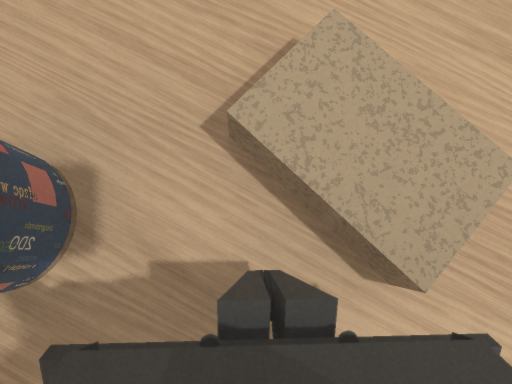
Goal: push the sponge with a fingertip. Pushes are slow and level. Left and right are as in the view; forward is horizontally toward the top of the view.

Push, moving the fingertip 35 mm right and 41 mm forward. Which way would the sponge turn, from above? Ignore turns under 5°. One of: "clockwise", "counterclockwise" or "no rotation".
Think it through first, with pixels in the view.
The push goes from (263, 279) to (343, 181).
In the view, it goes mostly up.
The center of mass is at (362, 150). Projected to the push's height, it's at (369, 145).
The push's line passes through the center of mass.
Pushing up, through the center of mass, slides it with almost no turn.
Answer: no rotation

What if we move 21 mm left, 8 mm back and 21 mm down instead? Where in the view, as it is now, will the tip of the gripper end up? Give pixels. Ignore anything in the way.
(214, 292)

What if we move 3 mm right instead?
(270, 280)

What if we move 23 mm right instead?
(318, 279)
